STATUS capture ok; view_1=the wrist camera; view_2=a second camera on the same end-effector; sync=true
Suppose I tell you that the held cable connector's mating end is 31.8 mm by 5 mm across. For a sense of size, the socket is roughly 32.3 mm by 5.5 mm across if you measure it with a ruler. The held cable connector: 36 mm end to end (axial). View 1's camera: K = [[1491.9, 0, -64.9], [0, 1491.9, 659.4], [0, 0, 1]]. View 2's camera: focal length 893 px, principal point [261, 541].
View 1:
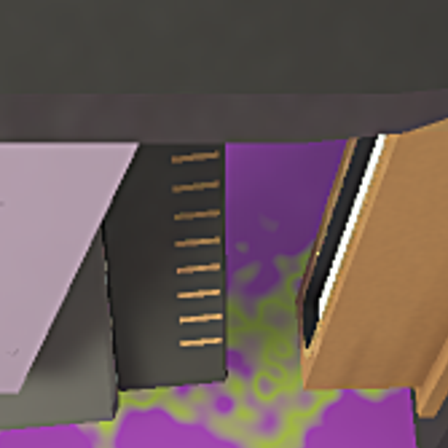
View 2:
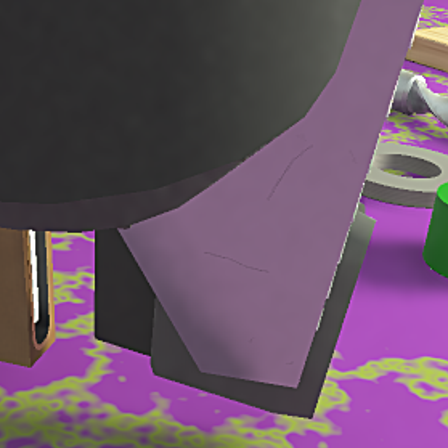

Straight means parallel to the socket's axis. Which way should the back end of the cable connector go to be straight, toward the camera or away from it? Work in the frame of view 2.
Toward the camera, by 3°.

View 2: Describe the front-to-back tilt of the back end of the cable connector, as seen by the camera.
Leaning away from the camera

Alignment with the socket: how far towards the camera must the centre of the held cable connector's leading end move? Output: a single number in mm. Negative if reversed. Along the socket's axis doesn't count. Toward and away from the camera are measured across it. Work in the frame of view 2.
0.0

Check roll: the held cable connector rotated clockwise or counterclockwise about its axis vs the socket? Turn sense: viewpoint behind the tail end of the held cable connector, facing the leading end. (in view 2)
counterclockwise

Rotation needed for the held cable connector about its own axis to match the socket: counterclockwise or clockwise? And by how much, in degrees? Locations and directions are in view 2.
16° clockwise
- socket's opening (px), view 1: [339, 229]
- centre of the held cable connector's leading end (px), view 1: [223, 232]
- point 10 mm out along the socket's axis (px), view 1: [216, 232]
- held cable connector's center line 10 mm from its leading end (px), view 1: [101, 245]
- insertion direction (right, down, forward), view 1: [1.00, -0.02, -0.05]
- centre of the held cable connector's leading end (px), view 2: [100, 252]
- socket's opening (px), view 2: [37, 239]
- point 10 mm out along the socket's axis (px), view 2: [104, 253]
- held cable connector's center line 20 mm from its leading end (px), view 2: [234, 295]
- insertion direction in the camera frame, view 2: [-0.97, -0.22, 0.10]
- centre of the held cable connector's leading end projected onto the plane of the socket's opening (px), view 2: [37, 240]
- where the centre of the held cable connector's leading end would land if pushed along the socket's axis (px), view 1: [339, 228]

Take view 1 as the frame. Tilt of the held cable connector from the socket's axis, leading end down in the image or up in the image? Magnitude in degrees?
5° up

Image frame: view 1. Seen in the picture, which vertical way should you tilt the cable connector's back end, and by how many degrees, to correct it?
Up, 5°

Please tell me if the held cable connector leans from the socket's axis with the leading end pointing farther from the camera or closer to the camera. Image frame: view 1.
closer
